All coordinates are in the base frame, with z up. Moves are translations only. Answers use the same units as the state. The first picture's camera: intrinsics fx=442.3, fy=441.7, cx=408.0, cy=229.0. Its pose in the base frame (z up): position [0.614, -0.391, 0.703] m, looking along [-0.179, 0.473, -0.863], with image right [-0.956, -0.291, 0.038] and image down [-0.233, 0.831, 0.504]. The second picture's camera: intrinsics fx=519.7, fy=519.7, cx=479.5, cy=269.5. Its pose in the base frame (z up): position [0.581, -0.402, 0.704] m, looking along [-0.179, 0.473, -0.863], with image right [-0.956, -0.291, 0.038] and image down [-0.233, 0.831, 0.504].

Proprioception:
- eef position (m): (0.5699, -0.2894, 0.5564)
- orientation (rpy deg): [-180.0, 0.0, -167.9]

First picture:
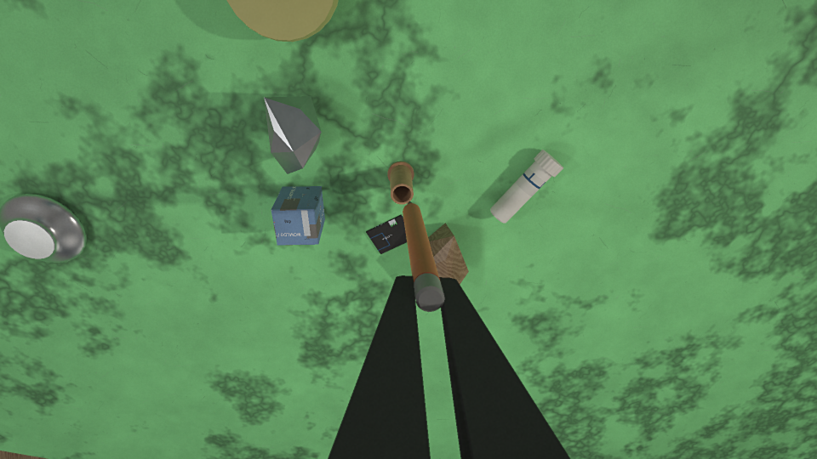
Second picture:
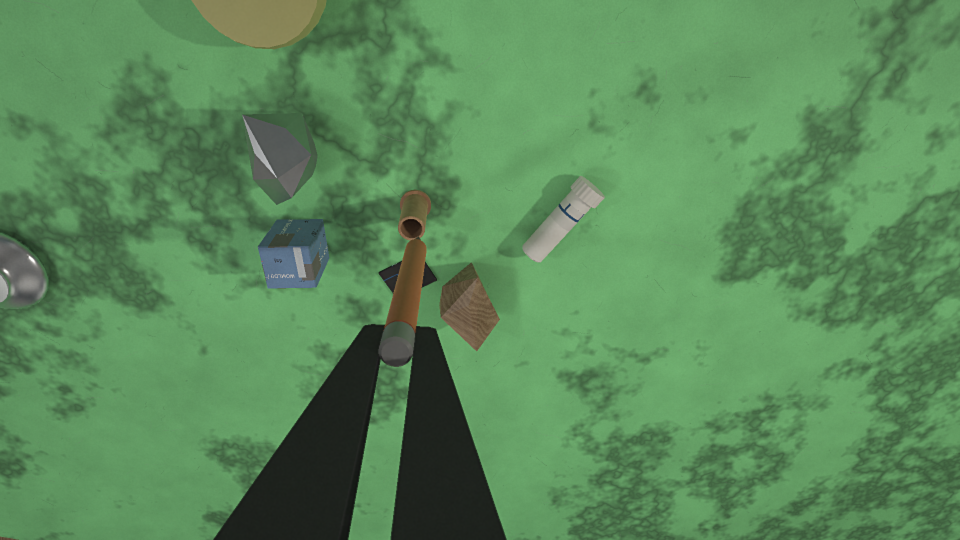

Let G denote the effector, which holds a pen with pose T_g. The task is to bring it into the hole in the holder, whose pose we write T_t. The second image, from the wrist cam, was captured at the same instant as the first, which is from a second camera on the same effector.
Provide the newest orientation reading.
[-180.0, 0.0, -167.9]
